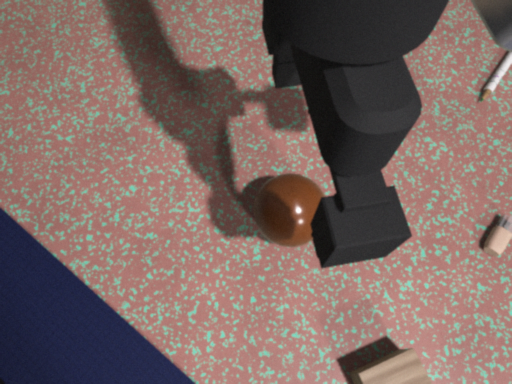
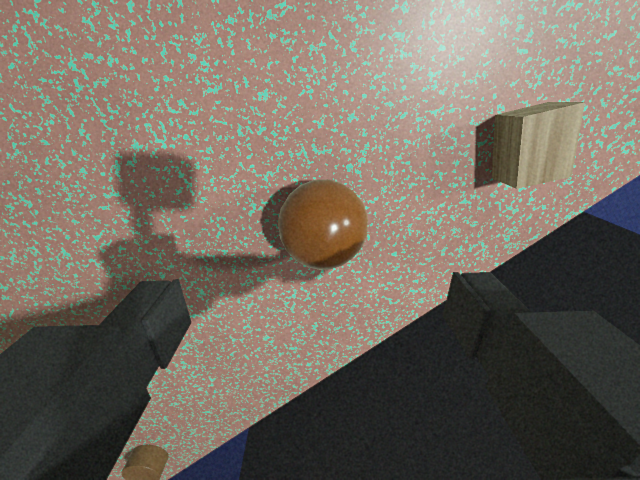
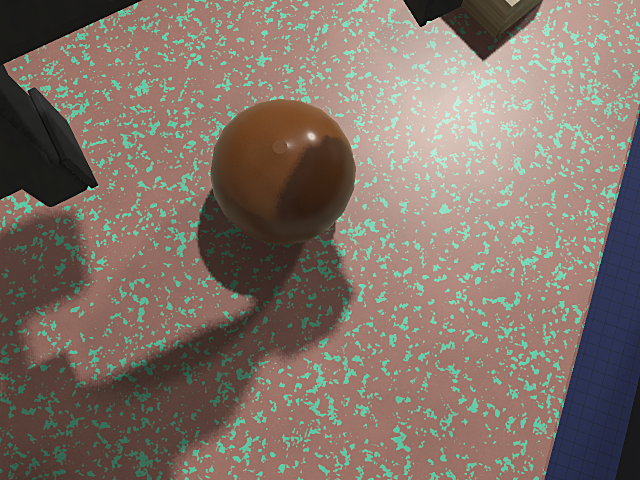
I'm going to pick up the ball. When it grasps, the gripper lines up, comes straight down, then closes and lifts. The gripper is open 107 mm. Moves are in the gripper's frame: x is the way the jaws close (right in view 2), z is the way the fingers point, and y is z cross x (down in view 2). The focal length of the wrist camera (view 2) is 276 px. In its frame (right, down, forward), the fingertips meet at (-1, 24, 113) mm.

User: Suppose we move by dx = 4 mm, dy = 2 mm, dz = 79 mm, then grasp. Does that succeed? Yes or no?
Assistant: Yes

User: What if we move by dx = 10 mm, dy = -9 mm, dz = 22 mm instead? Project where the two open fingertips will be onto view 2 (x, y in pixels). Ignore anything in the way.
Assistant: (223, 254) and (452, 248)

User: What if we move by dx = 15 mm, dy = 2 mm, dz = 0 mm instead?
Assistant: (223, 304) and (480, 297)
